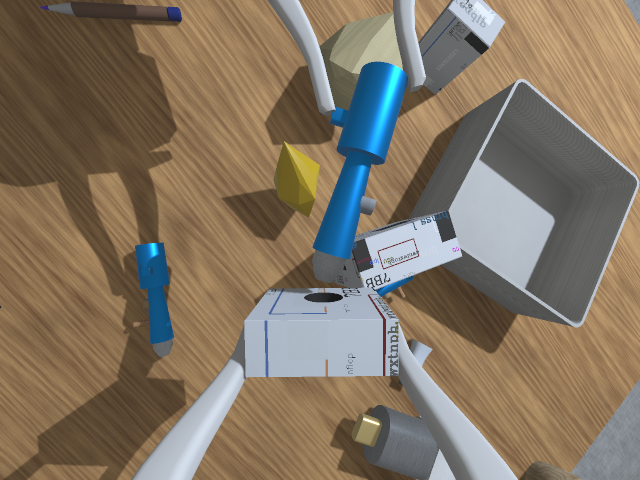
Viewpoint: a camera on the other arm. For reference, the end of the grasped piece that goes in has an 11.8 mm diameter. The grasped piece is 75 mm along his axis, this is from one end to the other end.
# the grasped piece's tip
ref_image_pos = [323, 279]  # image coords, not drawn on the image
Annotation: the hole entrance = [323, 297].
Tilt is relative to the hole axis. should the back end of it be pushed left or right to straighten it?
left
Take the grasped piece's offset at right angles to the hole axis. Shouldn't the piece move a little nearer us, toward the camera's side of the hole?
Yes
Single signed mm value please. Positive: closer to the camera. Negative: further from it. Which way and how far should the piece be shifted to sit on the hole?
3.5
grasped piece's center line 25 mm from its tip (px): [342, 214]
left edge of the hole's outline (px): [304, 297]
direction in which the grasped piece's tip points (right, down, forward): [-0.28, 0.96, 0.06]
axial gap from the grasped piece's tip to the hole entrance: 5.5 mm
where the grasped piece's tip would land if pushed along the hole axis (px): [323, 294]
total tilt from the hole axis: 17.1°
